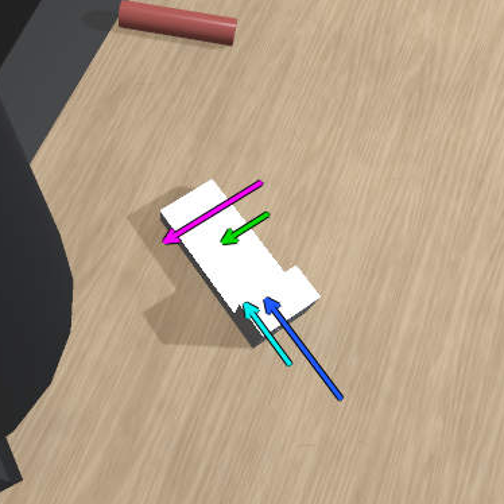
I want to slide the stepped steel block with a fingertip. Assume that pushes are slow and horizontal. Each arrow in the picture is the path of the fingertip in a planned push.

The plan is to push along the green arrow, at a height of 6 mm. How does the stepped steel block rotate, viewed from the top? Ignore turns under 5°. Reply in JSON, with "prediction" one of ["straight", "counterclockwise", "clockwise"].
{"prediction": "counterclockwise"}

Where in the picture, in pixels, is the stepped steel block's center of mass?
[241, 271]

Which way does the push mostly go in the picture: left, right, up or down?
left

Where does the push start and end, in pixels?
From [266, 214] to [223, 241]
